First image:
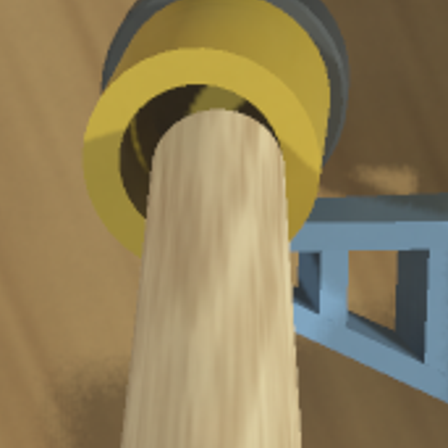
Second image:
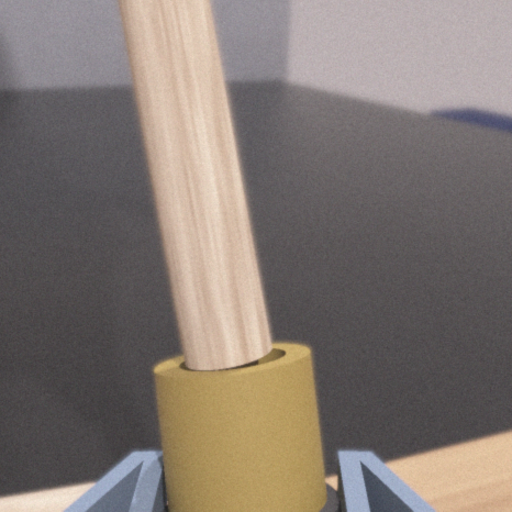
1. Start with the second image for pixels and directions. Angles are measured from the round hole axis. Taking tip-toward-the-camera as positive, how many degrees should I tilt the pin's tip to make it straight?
5 degrees
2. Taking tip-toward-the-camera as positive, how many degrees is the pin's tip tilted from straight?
-5 degrees
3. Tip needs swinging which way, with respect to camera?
Toward the camera.
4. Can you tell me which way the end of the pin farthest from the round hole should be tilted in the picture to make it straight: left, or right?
Right
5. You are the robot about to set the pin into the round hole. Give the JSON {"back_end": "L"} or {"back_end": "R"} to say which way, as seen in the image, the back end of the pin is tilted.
{"back_end": "L"}
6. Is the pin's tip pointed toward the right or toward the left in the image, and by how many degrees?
Toward the right, 4°
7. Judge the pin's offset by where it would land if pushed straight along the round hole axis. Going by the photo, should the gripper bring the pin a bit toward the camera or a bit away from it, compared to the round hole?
A bit away from the camera, 1.4 mm.
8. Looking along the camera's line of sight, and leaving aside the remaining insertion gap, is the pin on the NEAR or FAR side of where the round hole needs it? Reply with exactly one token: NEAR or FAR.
NEAR
